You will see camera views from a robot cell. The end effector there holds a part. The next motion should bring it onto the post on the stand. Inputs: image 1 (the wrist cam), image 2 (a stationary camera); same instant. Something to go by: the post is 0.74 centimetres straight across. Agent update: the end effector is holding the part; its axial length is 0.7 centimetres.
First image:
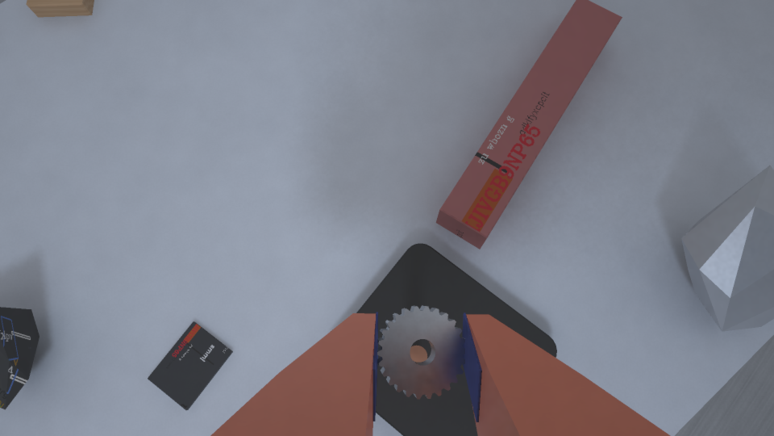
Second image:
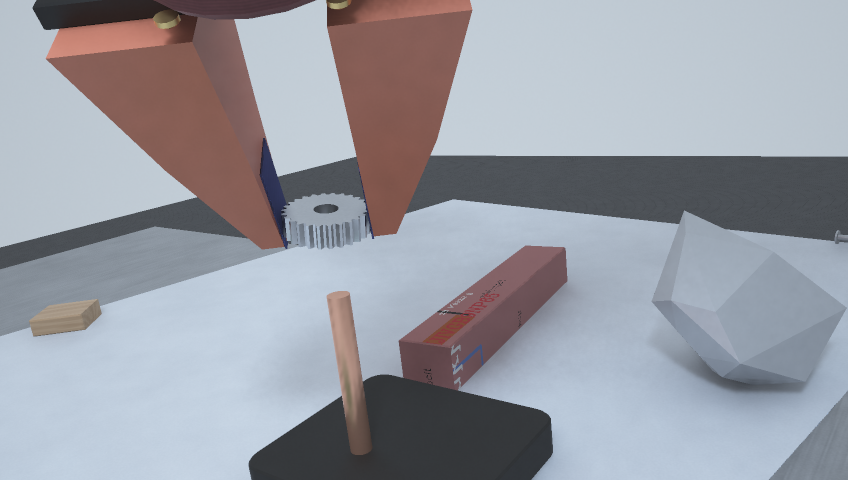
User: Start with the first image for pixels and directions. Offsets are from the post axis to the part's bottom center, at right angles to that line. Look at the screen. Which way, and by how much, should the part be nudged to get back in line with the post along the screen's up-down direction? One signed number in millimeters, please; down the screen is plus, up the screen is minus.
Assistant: +0.8 mm
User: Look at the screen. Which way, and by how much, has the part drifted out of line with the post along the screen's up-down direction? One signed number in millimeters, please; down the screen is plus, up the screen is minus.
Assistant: -0.8 mm
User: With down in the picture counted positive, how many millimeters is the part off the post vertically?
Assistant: -0.8 mm
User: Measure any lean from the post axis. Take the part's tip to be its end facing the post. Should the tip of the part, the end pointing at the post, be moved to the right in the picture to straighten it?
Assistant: Yes
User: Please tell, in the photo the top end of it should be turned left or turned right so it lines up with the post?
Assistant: left
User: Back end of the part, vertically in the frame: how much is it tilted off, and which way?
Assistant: 10°, down
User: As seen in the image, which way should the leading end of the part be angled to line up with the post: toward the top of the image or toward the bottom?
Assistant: bottom
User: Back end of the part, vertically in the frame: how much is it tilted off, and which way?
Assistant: 10°, down
